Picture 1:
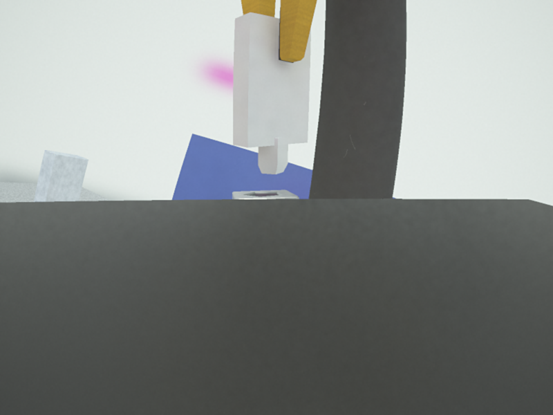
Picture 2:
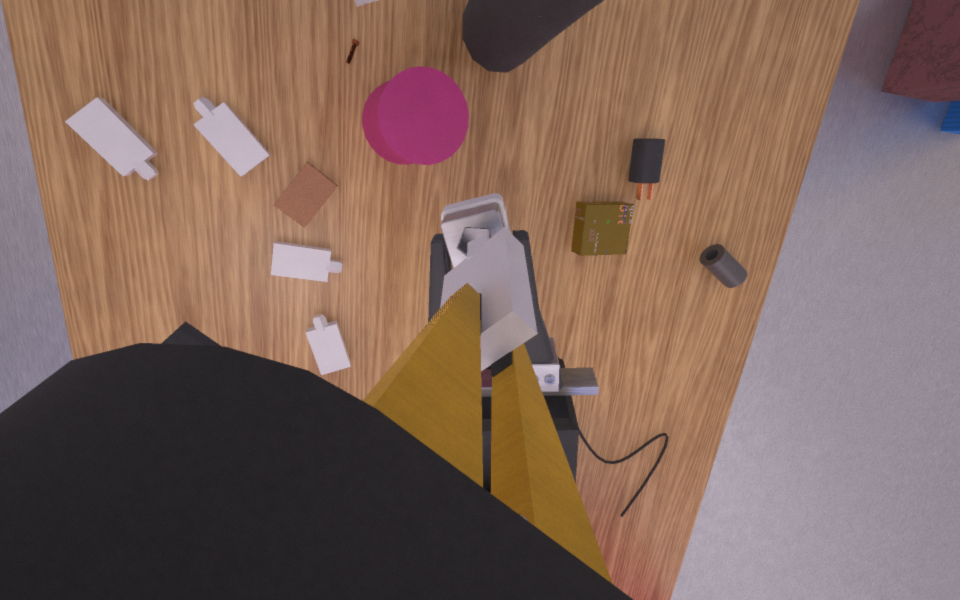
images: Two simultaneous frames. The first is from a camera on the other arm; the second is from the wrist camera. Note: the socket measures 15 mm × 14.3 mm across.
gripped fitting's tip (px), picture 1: (271, 171)
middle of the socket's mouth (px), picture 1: (263, 193)
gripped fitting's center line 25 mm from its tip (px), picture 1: (272, 111)
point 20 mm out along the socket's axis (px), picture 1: (262, 145)
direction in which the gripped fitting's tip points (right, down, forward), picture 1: [-0.02, 0.95, 0.32]
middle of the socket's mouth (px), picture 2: (476, 243)
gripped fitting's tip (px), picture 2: (482, 246)
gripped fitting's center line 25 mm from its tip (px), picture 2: (483, 280)
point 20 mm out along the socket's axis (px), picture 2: (473, 261)
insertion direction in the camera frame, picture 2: [0.05, -0.44, 0.90]
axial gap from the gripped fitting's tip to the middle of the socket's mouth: 8.9 mm
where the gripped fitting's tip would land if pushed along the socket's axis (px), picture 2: (483, 238)
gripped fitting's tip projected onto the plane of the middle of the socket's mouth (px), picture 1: (271, 193)

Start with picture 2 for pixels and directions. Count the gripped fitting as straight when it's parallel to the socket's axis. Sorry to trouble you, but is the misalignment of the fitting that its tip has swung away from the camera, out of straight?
No

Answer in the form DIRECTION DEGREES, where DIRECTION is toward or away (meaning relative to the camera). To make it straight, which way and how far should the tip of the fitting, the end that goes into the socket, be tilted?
away 9

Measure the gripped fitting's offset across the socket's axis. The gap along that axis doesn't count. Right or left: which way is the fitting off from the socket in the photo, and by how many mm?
Right, 2.9 mm

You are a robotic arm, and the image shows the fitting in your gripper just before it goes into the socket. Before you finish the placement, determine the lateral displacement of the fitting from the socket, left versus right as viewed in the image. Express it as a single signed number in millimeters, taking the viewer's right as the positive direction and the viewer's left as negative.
+2.9 mm

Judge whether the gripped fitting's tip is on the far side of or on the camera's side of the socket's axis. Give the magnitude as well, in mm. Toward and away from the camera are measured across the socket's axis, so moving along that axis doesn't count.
2.6 mm to the camera's side

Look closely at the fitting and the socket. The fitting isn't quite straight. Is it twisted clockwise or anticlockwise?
anticlockwise

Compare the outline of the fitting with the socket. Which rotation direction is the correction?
Clockwise

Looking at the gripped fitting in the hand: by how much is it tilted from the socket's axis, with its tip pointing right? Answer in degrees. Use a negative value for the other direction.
-3

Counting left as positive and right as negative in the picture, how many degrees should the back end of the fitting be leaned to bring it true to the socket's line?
3°

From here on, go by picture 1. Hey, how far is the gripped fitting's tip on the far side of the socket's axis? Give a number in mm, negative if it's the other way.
1.9

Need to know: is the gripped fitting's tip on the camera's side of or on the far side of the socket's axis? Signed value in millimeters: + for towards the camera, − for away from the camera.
-1.9
